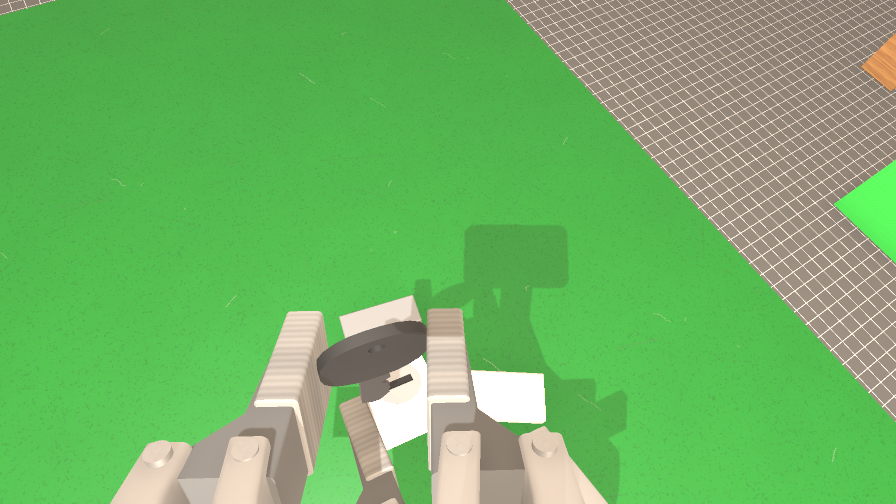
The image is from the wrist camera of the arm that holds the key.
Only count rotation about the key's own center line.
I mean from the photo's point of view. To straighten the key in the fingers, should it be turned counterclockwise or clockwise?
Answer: clockwise
